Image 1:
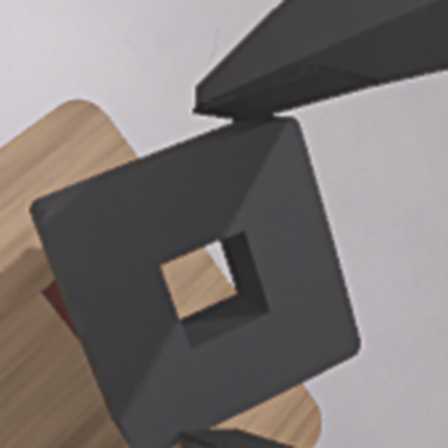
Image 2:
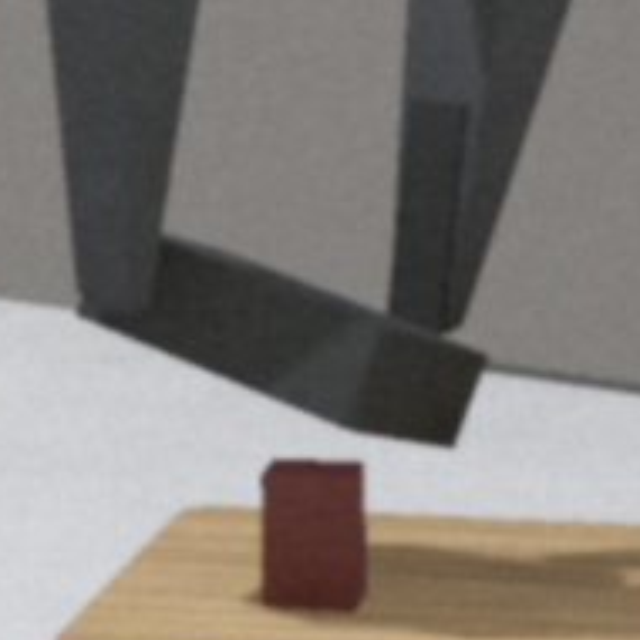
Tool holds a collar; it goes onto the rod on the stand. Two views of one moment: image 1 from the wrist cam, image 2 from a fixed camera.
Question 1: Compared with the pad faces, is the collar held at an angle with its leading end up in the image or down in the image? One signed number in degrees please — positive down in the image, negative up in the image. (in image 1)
-11
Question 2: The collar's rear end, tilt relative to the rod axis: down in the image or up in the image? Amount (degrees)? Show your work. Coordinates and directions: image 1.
Leading end at (187, 272)
10 mm back along its center line: (204, 282)
If it were straight, that would be at (213, 266)
The difference has a component of 13.9 px down in the image
At about 5.2 px/mm, that's 13.9 / 5.2 = 2.7 mm
Its rear end leans asin(2.7 / 10) = 16° that way, so its leading end points up in the image
So: Down, 16°
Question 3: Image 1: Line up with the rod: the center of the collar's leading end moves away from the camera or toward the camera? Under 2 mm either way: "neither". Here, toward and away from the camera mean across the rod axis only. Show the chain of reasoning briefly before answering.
Image 1: leading end at (187, 272), rod at (122, 287)
Image 2: leading end at (266, 383), rod at (313, 466)
Let g be the gap along the axis, d the offset away from image 1's camera, and s the offset downward in image 1
s ≈ 0.0 mm
In image 1 it looks 13.6 mm out along the axis: 0.45 g + 0.89 d = 13.6
In image 2 it looks 13.3 mm out along the axis: 0.98 g + 0.1 d + 0.15 s = 13.3
Solving: g = 12.7 mm, d = 8.9 mm
So: Toward
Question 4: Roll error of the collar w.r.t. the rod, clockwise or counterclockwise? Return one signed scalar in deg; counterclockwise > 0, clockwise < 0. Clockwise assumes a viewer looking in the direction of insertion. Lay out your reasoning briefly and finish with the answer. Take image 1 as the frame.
Across its leading end, its midline runs from (71, 322) to (294, 225)
Matched to the rod, that would run from (86, 348) to (282, 199)
So it's rolled about 14° clockwise
So: -14
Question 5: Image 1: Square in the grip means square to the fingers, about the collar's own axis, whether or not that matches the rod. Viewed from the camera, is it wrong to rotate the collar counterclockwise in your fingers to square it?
Yes
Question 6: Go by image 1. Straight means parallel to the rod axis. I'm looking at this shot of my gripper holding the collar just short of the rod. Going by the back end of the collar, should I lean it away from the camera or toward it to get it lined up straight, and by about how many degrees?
Away from the camera, 15°
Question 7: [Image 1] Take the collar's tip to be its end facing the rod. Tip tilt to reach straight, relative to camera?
15° toward the camera.
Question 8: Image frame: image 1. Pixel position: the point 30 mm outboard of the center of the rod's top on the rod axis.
(195, 270)
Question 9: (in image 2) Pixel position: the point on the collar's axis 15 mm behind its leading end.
(298, 297)
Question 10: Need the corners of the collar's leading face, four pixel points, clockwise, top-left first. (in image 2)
(68, 314), (192, 340), (458, 451), (352, 433)
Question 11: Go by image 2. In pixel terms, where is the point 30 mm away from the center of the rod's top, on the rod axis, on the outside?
(310, 281)
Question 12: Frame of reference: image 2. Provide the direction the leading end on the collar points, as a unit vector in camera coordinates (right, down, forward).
[-0.35, 0.94, 0.00]
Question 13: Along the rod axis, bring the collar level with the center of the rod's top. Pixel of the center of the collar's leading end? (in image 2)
(267, 460)
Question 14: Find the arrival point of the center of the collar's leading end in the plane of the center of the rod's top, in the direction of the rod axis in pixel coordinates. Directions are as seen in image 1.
(157, 279)
